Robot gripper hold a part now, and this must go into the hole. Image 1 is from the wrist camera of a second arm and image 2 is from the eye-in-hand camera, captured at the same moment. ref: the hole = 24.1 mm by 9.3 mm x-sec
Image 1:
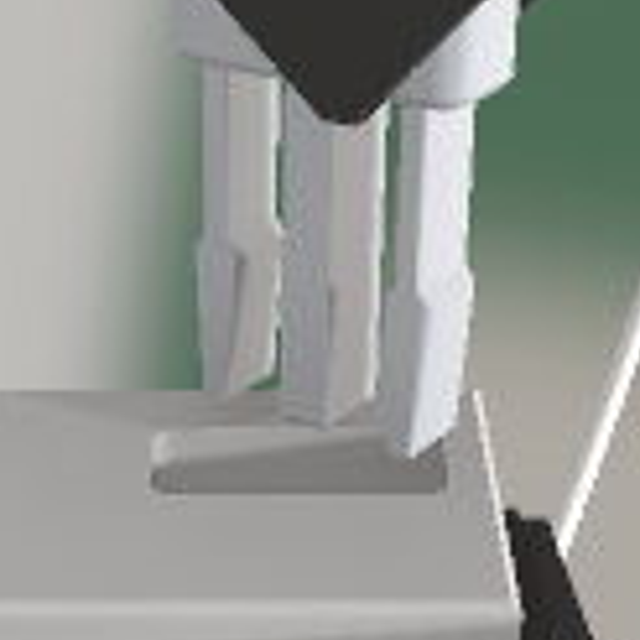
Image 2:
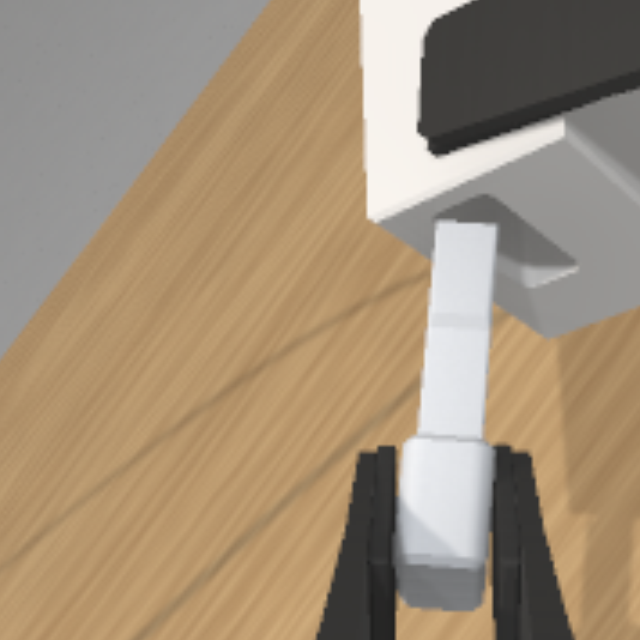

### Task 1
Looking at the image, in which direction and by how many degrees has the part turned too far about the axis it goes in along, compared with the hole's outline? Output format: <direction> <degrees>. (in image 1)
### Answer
clockwise 35
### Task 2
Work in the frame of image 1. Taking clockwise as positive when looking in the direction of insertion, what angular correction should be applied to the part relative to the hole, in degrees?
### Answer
-35°
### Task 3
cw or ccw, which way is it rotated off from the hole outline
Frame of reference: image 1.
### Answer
cw
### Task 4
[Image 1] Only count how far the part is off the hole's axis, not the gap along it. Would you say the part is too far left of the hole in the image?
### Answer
No
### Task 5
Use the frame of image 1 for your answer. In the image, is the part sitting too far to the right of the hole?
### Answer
Yes
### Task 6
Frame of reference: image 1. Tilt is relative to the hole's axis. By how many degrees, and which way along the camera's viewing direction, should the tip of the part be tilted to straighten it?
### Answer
9° away from the camera
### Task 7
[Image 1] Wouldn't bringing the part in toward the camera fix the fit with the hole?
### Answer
Yes
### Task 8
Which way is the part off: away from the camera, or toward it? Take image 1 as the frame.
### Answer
away
